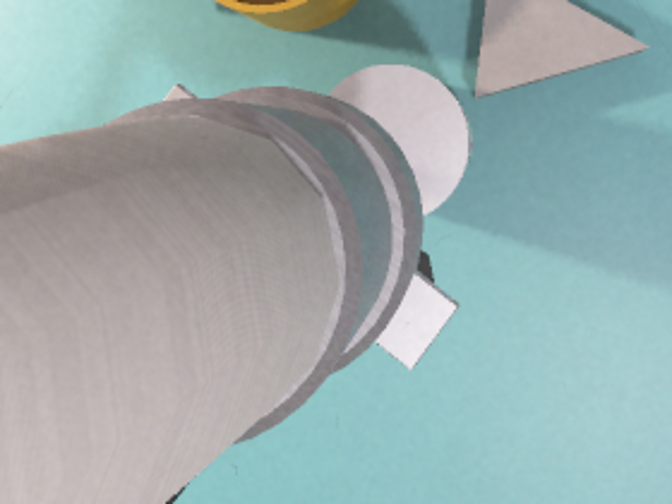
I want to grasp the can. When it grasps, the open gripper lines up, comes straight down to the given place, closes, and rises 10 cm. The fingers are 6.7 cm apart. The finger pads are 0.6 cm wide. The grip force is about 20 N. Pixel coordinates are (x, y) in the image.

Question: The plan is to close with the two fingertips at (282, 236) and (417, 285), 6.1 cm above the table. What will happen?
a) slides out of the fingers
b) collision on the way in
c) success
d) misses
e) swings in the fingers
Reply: d
